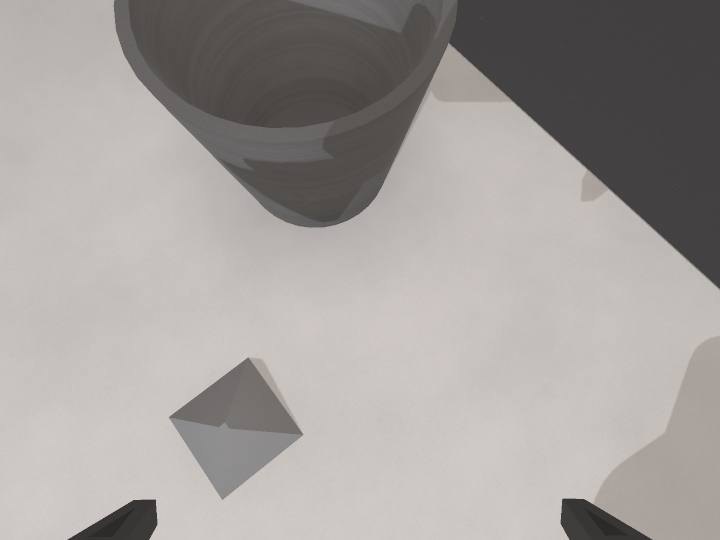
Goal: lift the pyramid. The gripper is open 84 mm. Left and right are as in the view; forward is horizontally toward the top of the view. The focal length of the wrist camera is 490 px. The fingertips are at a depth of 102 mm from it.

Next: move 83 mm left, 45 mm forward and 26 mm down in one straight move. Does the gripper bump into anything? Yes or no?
No

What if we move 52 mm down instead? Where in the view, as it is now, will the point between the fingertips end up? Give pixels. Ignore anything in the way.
[359, 476]

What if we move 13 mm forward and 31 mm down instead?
[359, 438]

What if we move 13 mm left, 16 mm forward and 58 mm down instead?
[320, 422]

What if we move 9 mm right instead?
[401, 511]

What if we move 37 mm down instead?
[359, 484]

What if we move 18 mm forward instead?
[357, 421]
